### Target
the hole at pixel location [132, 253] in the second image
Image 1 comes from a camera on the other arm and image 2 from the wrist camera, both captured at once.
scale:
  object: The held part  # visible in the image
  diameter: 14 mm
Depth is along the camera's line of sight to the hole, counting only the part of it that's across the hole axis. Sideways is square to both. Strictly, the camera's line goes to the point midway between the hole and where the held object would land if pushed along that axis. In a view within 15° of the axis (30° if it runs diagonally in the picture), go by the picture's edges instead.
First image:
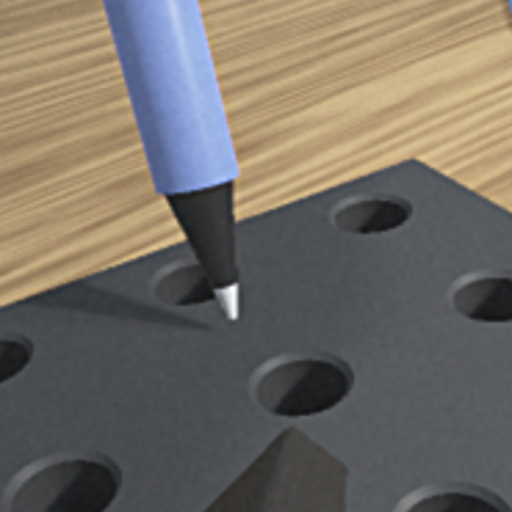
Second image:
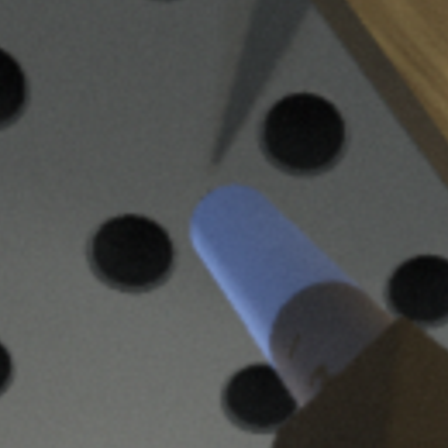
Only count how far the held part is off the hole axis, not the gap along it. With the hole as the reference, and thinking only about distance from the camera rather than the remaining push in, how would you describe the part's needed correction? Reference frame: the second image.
Further from the camera

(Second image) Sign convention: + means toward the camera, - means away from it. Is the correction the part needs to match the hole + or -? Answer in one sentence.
The correction is -.

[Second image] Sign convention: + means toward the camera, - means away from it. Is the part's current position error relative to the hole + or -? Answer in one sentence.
The error is +.

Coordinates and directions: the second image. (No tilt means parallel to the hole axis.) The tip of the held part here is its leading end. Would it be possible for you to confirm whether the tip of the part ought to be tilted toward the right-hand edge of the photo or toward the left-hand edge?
It ought to be tilted toward the right-hand edge.

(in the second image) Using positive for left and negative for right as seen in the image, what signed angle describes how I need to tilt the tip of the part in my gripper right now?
-13°

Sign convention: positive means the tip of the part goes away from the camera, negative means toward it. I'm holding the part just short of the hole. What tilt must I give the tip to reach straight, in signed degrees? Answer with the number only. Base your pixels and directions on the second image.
-13

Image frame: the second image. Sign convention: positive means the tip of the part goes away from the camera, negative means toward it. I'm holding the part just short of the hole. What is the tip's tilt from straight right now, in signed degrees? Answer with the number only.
13

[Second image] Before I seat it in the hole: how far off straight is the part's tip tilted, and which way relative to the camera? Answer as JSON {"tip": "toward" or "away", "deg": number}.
{"tip": "away", "deg": 13}

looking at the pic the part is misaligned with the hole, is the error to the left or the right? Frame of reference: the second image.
to the right

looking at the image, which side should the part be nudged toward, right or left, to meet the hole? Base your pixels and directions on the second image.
left

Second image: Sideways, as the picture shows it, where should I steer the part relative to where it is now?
Further left
